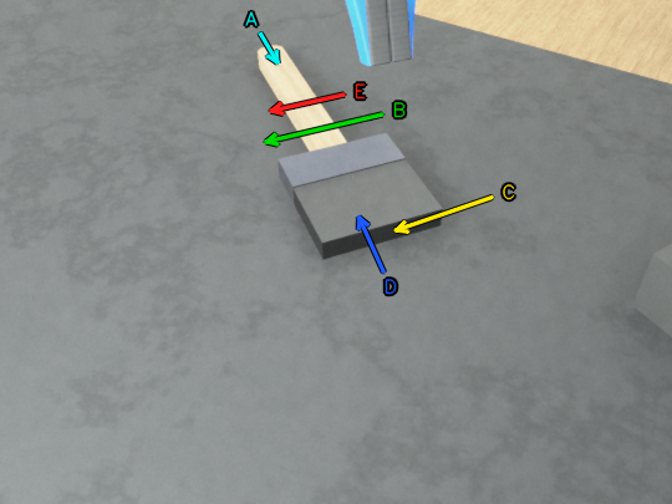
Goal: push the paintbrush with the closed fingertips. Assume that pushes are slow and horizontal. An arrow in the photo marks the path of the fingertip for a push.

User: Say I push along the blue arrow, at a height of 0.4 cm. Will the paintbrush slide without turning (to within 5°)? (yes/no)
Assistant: yes
